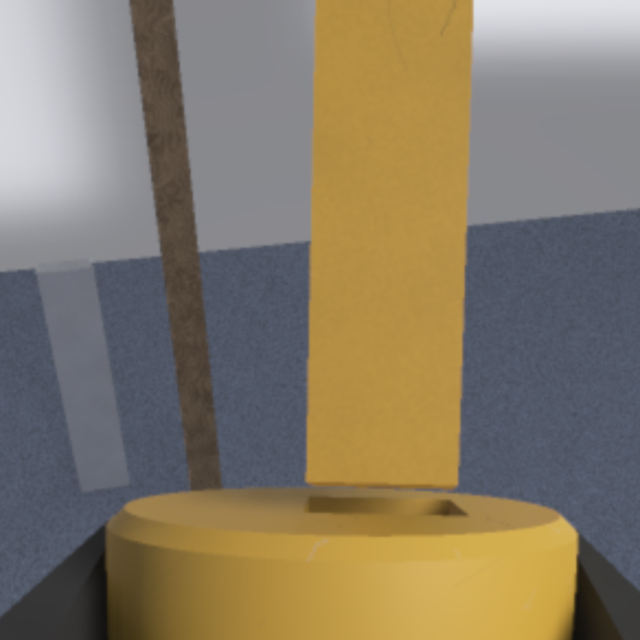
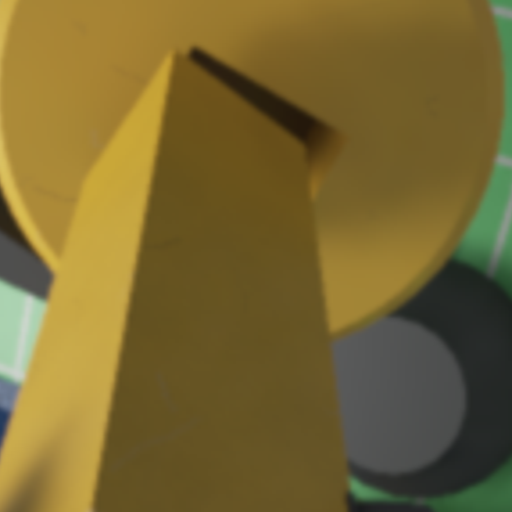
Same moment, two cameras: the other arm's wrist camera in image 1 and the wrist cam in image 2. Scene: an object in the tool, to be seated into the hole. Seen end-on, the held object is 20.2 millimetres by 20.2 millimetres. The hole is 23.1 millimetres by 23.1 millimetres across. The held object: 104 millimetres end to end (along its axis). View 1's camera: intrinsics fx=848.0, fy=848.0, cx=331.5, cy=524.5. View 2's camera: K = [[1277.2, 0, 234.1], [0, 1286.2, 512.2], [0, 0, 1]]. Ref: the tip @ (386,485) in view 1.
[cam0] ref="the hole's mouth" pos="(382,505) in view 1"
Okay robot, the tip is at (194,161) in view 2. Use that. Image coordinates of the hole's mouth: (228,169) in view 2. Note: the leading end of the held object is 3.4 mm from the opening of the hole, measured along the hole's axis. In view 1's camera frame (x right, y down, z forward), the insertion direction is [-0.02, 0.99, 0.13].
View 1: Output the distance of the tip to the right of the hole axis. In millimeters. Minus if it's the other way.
0.5
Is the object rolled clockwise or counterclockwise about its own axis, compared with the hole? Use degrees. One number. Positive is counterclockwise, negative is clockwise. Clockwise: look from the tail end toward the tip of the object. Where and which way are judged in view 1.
-7
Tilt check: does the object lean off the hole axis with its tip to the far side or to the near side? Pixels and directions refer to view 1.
near side
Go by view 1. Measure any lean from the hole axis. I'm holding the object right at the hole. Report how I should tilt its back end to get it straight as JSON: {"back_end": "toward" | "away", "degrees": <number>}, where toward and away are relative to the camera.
{"back_end": "toward", "degrees": 3}
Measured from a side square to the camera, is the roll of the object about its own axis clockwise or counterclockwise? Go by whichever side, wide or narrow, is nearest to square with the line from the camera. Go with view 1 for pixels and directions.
clockwise
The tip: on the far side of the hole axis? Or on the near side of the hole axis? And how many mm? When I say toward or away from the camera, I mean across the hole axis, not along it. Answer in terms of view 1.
4.7 mm to the near side
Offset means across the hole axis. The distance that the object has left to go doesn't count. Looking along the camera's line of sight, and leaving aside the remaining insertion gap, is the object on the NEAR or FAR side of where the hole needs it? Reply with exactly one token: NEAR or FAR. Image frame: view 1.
NEAR
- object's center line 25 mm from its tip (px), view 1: (390,310)
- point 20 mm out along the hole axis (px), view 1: (385,371)
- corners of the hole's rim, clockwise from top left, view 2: (193,44), (349,137), (261,283), (112,201)
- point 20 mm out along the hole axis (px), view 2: (219,219)
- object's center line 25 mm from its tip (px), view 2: (187,232)
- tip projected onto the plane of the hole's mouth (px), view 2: (196,153)
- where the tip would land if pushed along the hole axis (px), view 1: (385,509)
